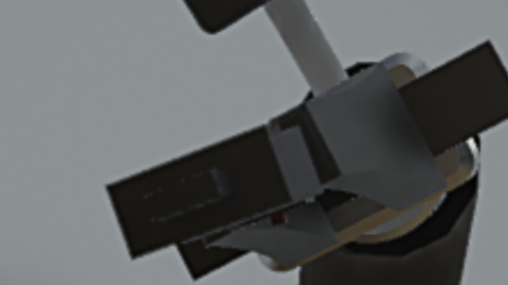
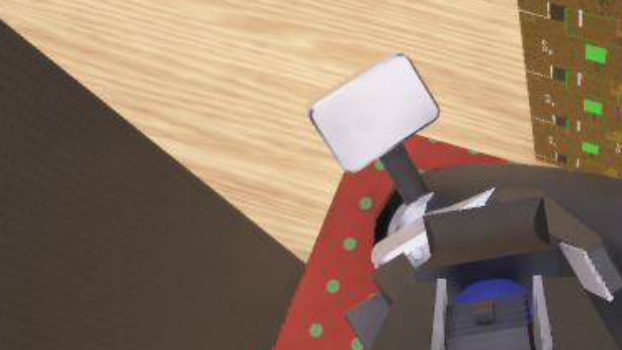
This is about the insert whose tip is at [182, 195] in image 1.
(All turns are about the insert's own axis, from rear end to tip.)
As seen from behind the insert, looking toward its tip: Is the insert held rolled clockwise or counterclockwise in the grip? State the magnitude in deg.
counterclockwise, 8°
